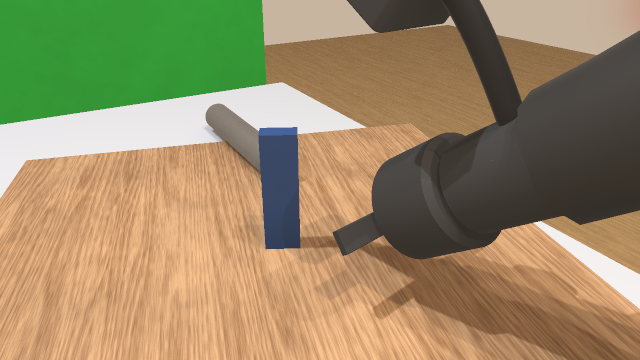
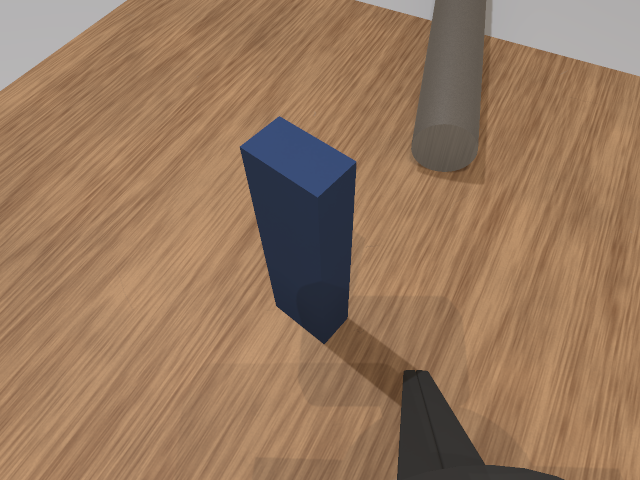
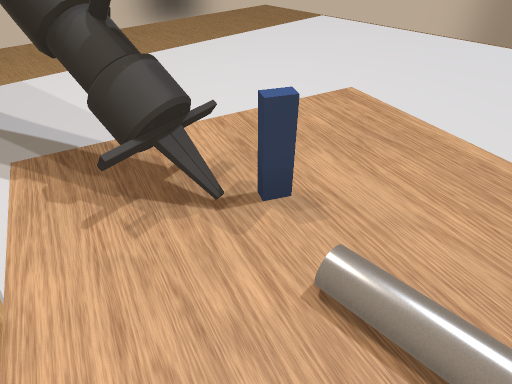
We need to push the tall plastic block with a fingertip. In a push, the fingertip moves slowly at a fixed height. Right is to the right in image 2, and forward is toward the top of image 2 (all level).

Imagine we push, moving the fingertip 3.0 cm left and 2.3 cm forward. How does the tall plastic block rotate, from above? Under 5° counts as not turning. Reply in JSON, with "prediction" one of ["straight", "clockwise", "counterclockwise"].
{"prediction": "straight"}

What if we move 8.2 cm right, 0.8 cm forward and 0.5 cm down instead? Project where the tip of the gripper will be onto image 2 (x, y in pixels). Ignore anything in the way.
[631, 354]

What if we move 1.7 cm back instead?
[420, 423]

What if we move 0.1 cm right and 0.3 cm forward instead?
[418, 366]
